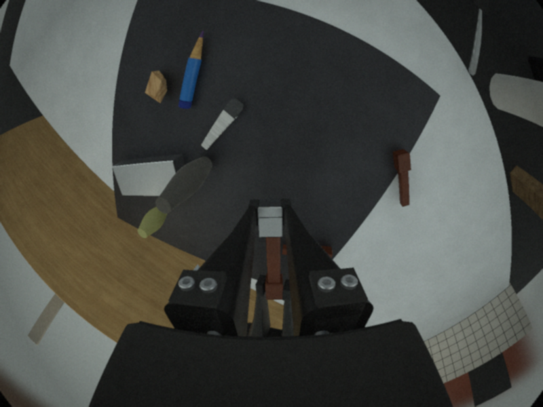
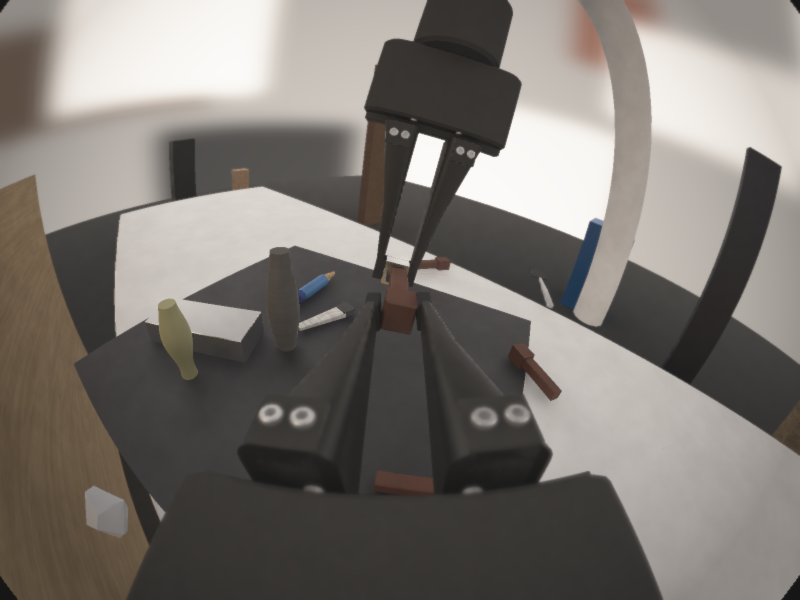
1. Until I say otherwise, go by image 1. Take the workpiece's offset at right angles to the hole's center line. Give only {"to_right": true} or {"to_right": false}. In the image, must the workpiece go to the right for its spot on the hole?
{"to_right": false}

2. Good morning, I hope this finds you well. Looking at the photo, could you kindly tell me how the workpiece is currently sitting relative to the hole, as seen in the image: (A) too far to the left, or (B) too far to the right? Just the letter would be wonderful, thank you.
B
